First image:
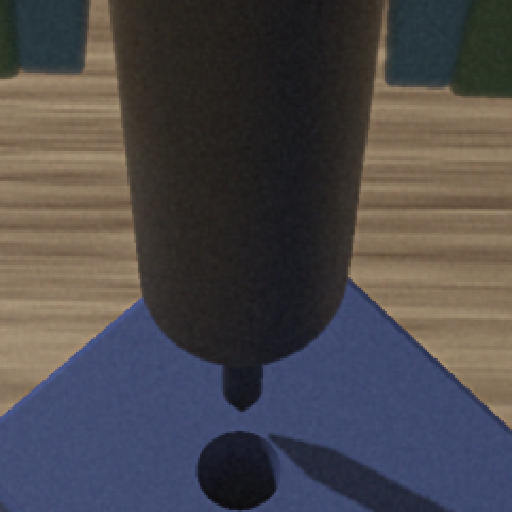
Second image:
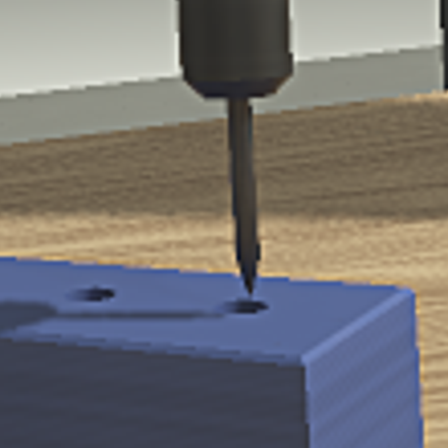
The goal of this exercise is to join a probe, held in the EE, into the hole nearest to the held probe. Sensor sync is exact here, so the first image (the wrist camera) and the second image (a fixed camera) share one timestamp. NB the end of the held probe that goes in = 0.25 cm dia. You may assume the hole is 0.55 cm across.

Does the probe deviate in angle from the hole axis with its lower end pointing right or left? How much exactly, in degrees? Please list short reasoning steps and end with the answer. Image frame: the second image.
Lower end at [250, 294]
20 mm back along its center line: [238, 92]
If it were straight, that would be at [237, 94]
The difference has a component of 0.9 px right
At about 10.19 px/mm, that's 0.9 / 10.19 = 0.1 mm
Its upper end leans asin(0.1 / 20) = 0° that way
=> 0 degrees

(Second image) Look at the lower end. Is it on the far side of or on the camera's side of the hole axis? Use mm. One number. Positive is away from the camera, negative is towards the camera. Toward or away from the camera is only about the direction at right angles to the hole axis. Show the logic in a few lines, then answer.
The second image: lower end at [250, 294], hole at [240, 307]
The first image: lower end at [242, 409], hole at [239, 470]
Let g be the gap along the axis, d the offset away from the second image's camera, and s the offset to the right in the second image
s ≈ 1.0 mm
In the second image it looks 1.2 mm out along the axis: 0.97 g + 0.26 d = 1.2
In the first image it looks 3.8 mm out along the axis: 0.4 g - 0.88 d + 0.24 s = 3.8
Solving: g = 2.1 mm, d = -3.1 mm
=> -3.1

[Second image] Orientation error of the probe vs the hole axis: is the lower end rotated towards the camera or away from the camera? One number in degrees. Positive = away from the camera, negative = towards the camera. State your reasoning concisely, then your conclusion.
If it were straight, the probe would be seen about 75° from end-on
It's seen about 81° from end-on
Its upper end leans 81 - 75 = 6° away from the camera, so its lower end points towards the camera
=> -6

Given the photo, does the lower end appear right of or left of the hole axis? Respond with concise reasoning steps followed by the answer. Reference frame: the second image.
Lower end at [250, 294], hole at [240, 307]
Gap along the axis ≈ 2.0 mm
Pushed straight in, it lands at [251, 314]
Its miss has a component of 10.4 px right
Scale that way ≈ 10.11 px/mm
Offset = 10.4 / 10.11 = 1.0 mm
=> Right
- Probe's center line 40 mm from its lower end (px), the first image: [245, 93]
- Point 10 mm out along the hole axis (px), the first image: [245, 401]
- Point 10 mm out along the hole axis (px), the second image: [234, 208]
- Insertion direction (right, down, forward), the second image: [0.07, 0.99, 0.07]
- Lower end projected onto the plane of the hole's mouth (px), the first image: [240, 423]
